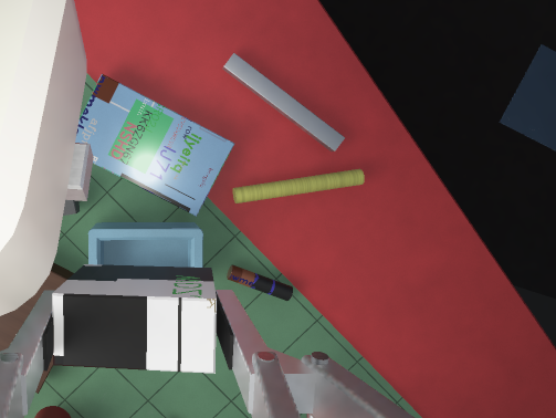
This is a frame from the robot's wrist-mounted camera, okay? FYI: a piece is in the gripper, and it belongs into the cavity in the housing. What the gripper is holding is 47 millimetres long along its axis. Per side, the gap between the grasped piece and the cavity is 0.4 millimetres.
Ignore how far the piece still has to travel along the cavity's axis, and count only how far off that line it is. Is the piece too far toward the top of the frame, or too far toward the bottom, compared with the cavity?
Too far toward the top

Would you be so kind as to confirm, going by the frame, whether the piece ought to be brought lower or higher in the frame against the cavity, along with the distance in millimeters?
Lower, 2 mm

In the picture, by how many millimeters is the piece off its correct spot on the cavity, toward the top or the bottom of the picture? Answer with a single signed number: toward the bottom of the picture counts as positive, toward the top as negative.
-2 mm

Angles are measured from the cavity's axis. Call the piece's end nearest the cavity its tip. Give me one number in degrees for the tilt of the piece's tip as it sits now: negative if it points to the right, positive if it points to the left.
-6°

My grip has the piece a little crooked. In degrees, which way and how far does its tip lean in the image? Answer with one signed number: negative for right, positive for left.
-6°
